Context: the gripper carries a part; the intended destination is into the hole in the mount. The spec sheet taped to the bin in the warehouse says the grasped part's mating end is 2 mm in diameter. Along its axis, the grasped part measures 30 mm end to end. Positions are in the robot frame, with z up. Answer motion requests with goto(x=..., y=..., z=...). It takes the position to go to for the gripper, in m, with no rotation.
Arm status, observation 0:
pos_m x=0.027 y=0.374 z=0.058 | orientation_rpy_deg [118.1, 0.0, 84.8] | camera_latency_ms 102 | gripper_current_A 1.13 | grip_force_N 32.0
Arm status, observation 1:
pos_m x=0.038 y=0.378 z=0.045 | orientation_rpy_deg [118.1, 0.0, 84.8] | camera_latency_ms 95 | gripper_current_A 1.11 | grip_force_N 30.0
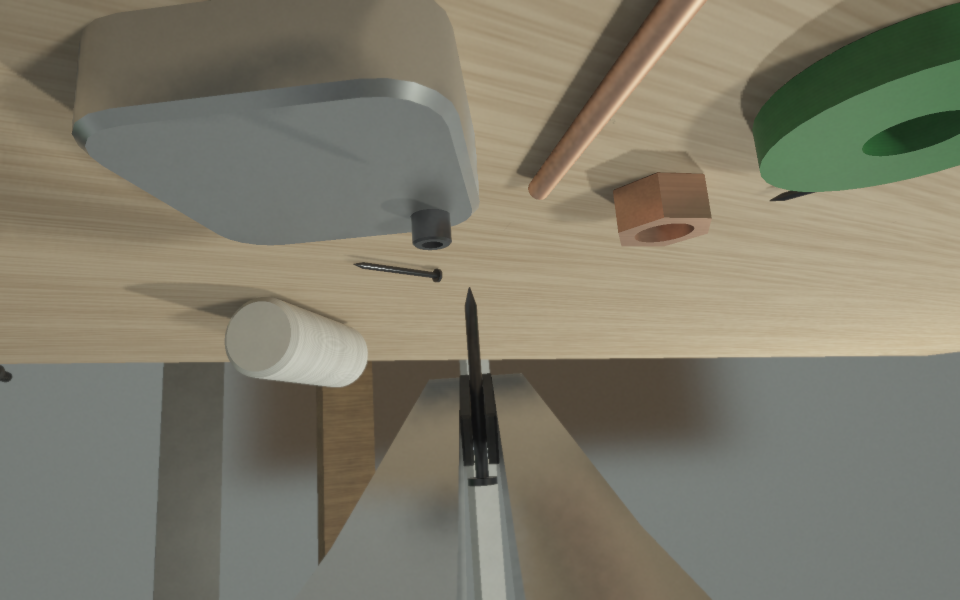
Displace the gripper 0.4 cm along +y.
goto(x=0.038, y=0.382, z=0.045)
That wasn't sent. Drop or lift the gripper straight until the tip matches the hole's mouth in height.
goto(x=0.038, y=0.378, z=0.036)
